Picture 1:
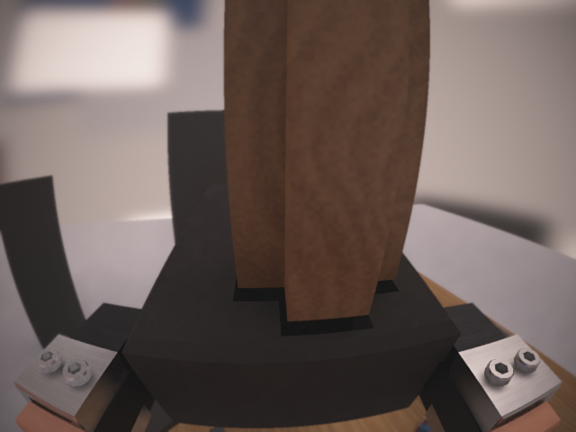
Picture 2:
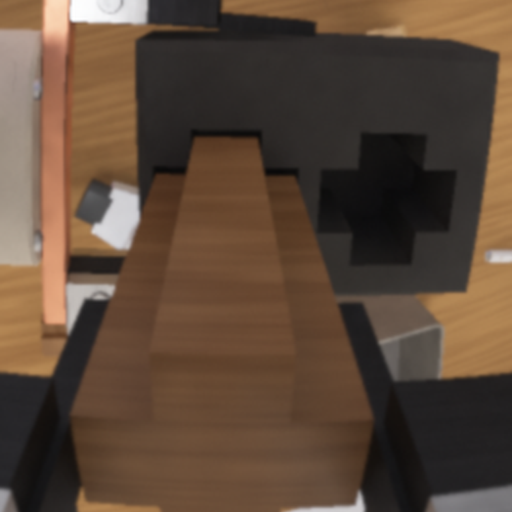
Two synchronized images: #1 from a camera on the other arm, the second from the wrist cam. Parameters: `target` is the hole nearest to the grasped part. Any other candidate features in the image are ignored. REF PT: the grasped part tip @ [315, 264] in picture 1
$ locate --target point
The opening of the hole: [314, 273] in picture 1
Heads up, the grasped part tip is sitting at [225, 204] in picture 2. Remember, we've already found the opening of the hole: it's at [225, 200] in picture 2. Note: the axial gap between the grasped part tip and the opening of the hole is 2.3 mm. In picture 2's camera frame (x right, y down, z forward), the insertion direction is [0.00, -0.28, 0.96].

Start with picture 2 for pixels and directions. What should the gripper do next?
It's lined up and straight, so slide it straight in.
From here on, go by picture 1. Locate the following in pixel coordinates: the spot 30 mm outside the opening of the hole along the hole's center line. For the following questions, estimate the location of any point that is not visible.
[323, 119]
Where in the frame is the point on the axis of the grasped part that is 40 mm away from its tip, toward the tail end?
[325, 44]
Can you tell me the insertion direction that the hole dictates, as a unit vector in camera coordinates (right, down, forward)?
[-0.01, 0.91, 0.42]
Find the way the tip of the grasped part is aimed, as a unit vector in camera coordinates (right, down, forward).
[-0.01, 0.91, 0.42]
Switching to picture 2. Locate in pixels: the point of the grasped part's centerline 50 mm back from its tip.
[223, 331]
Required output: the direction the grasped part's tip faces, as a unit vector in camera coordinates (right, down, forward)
[0.00, -0.28, 0.96]
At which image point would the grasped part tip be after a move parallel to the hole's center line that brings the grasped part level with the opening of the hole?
[225, 200]
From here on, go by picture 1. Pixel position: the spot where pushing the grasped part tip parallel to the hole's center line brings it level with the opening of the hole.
[314, 273]
